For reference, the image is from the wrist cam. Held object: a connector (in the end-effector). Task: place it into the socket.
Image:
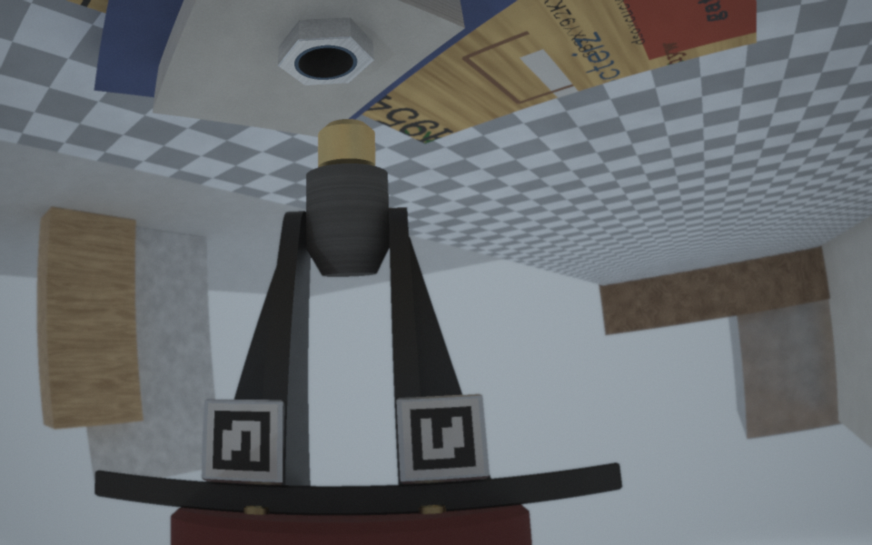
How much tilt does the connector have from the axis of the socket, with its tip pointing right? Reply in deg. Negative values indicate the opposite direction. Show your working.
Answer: Tip at (346, 126)
30 mm back along its center line: (348, 235)
If it were straight, that would be at (352, 232)
The difference has a component of 4.7 px left
At about 3.89 px/mm, that's 4.7 / 3.89 = 1.2 mm
Its back end leans asin(1.2 / 30) = 2° that way, so its tip points right
Answer: 2

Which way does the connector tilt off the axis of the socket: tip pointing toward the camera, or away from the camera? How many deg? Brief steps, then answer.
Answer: Tip at (346, 126)
30 mm back along its center line: (348, 235)
If it were straight, that would be at (352, 232)
The difference has a component of 2.6 px away from the camera
At about 0.95 px/mm, that's 2.6 / 0.95 = 2.7 mm
Its back end leans asin(2.7 / 30) = 5° that way, so its tip points toward the camera
Answer: toward, 5°
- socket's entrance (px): (325, 63)
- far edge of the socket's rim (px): (326, 77)
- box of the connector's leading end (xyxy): [326, 118, 366, 133]
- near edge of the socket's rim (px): (325, 47)
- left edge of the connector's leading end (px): (326, 126)
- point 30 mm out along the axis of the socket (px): (328, 157)
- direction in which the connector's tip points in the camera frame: [-0.05, -1.00, 0.07]

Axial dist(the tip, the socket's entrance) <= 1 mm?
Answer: no
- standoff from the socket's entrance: 21.0 mm
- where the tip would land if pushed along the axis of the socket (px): (344, 62)
